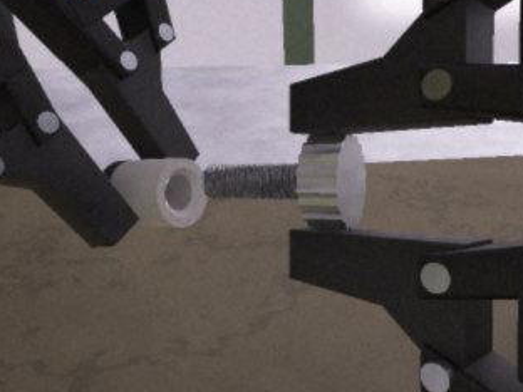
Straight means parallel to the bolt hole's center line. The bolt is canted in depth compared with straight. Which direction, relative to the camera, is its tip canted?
Toward the camera
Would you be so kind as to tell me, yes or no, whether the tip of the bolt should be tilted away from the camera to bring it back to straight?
Yes
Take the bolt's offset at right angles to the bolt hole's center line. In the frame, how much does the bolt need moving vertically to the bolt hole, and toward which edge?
2.7 mm, toward the bottom edge
